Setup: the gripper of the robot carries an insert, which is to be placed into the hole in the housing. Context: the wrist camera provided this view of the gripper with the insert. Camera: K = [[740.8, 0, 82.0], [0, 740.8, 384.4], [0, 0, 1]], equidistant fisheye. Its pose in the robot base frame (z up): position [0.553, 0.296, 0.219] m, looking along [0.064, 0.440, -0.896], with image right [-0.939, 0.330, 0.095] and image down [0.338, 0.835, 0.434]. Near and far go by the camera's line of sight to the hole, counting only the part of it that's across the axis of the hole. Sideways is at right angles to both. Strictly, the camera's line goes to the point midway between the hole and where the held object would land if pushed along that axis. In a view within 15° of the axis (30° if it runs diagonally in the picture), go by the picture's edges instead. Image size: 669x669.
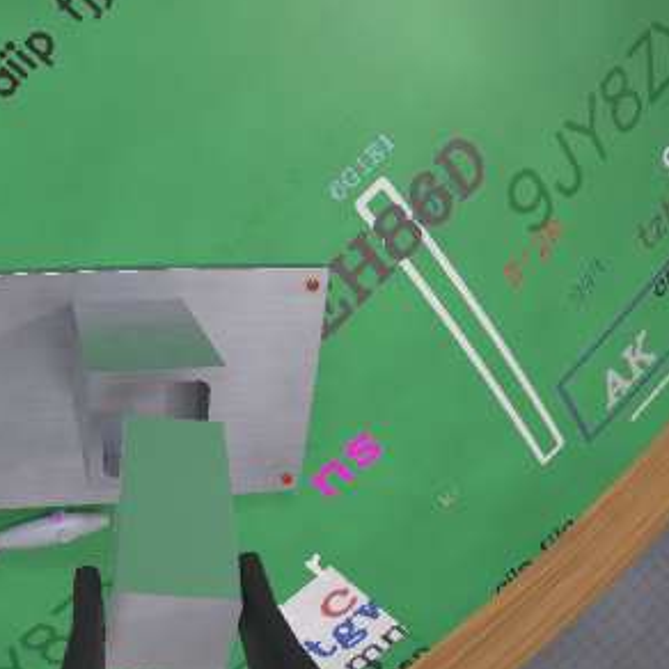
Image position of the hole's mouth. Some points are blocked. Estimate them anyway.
(156, 430)

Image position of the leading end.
(170, 459)

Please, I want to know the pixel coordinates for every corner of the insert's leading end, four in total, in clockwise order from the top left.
(124, 414), (225, 422), (211, 499), (118, 492)

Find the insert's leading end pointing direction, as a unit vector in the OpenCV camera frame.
[0.09, -0.52, 0.85]

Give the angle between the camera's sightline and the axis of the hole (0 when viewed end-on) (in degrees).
31.4

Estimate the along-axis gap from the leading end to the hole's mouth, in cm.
1.25

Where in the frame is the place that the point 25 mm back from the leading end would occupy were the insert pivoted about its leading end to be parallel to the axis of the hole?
(192, 519)

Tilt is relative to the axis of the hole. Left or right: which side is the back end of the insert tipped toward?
Left

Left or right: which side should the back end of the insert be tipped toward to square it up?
Right

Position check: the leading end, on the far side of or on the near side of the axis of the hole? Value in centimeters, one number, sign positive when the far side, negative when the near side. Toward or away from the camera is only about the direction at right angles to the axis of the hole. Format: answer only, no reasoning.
0.14

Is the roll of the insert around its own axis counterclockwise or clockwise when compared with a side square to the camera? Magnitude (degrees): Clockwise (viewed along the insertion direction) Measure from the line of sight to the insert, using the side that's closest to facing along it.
6.2 degrees clockwise

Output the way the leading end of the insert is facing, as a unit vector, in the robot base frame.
[-0.21, -0.03, -0.98]

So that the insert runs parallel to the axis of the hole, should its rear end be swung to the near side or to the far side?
Near side

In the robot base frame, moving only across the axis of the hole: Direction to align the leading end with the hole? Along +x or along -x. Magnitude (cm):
0.08 cm +x

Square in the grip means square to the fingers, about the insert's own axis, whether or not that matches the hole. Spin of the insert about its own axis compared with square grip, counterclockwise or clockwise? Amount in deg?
7.3 degrees clockwise

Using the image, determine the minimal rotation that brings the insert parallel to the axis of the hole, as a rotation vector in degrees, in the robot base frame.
[2, -12, 0]

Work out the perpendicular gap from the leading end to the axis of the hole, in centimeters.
0.16
